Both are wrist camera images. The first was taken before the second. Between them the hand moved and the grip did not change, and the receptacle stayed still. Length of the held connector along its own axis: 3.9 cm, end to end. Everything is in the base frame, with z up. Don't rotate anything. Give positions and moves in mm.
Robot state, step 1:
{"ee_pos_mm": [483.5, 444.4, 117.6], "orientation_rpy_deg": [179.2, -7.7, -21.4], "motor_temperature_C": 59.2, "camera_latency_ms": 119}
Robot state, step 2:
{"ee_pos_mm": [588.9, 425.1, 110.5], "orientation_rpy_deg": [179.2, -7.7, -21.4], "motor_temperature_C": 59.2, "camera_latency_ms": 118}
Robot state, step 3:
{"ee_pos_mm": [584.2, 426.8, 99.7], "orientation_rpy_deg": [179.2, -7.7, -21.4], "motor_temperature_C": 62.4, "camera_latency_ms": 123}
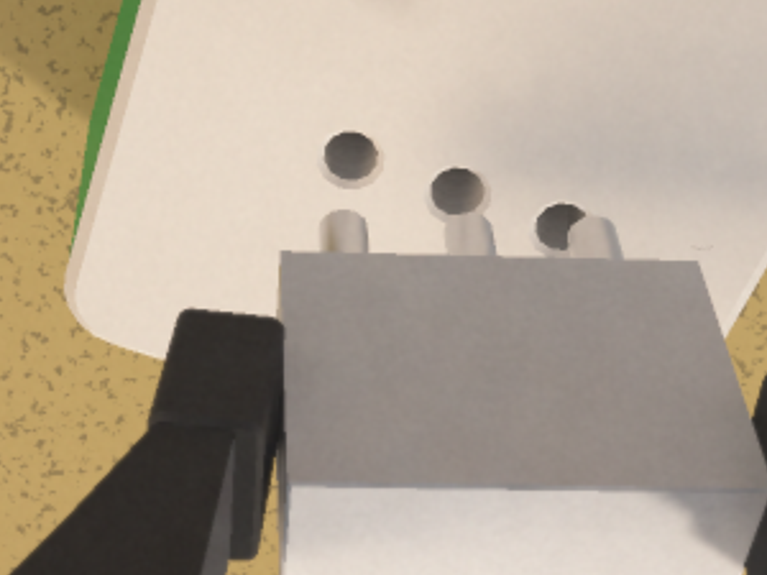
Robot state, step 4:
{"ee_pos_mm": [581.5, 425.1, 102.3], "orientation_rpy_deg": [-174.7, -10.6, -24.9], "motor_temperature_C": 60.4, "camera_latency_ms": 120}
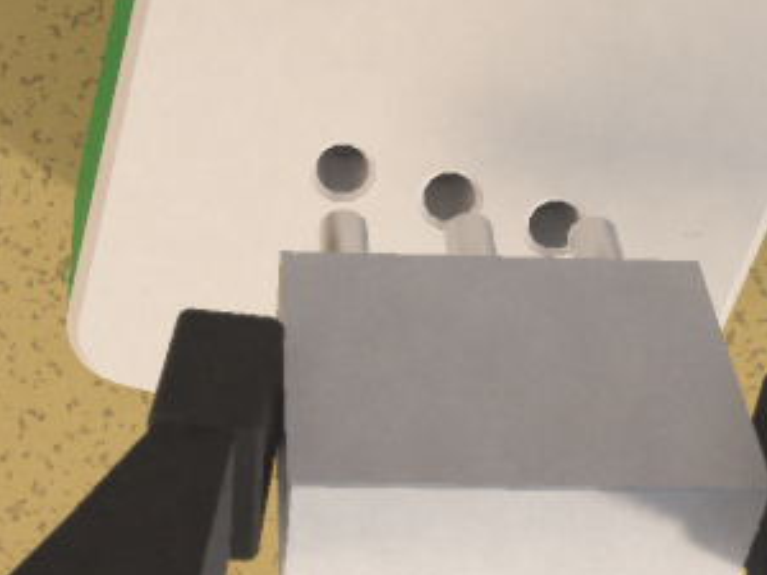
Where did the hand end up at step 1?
[483.5, 444.4, 117.6]

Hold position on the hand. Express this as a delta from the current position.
[0.0, 0.0, 0.0]

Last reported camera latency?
120 ms
